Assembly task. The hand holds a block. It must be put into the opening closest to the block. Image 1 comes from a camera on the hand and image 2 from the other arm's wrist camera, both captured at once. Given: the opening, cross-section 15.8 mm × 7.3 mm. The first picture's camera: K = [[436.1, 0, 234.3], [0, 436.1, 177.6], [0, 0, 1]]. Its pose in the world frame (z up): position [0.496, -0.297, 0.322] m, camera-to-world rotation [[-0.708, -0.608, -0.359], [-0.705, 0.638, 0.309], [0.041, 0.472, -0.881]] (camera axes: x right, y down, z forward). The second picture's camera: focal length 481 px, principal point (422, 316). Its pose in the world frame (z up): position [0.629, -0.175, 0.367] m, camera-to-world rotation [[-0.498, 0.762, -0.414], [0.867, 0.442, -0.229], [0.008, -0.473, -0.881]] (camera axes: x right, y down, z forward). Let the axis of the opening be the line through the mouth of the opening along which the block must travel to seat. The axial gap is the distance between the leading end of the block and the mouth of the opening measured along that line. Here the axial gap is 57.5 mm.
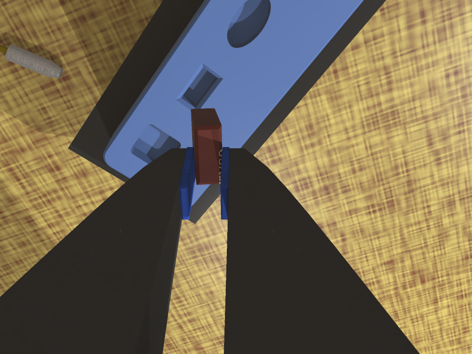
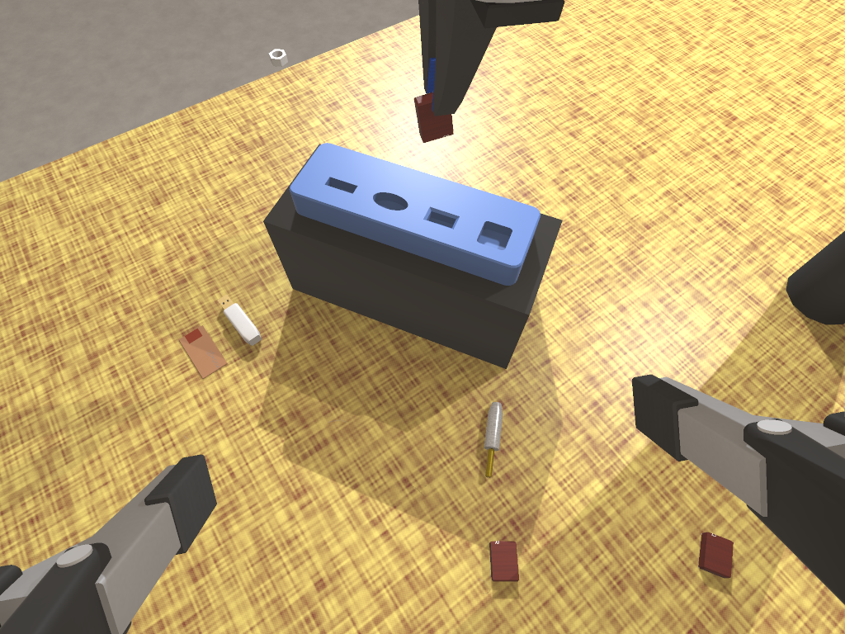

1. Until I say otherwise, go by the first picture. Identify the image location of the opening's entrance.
(199, 89)
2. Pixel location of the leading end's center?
(203, 133)
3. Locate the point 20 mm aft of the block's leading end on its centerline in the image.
(208, 155)
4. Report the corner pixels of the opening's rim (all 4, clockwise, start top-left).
(203, 68), (217, 79), (195, 109), (180, 98)
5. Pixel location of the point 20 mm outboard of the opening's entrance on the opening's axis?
(197, 105)
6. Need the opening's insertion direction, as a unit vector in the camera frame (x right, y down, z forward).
[-0.04, -0.47, 0.88]
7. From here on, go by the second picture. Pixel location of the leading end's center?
(436, 135)
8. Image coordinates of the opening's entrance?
(441, 218)
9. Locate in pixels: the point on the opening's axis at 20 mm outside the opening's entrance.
(443, 193)
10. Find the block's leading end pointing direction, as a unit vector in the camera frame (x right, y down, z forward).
[0.13, 0.52, 0.85]
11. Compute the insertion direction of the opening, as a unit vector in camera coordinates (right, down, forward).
[-0.01, 0.47, 0.88]
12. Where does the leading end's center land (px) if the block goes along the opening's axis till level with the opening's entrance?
(433, 215)
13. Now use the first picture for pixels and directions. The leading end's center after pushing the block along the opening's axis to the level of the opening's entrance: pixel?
(206, 79)
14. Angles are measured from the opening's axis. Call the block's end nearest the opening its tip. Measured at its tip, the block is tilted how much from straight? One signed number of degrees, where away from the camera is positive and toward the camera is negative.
+7.6°
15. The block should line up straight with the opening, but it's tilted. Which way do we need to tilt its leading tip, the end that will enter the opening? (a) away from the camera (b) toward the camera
b
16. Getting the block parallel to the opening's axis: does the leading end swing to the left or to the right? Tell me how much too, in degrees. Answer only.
Right, 4.3°
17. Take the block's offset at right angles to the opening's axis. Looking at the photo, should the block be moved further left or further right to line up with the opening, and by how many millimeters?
Further left, 2.7 mm
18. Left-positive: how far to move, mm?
2.7 mm
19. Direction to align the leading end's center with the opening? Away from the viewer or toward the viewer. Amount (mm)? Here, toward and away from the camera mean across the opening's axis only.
Away, 4.4 mm
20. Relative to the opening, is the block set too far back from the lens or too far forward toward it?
Too far forward toward the lens, 4.4 mm.
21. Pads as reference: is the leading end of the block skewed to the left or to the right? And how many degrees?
Left, 7.5°
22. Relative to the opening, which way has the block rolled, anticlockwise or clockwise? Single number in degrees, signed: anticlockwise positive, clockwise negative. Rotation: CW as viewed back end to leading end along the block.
37.5
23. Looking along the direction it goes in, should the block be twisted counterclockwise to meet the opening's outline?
No.
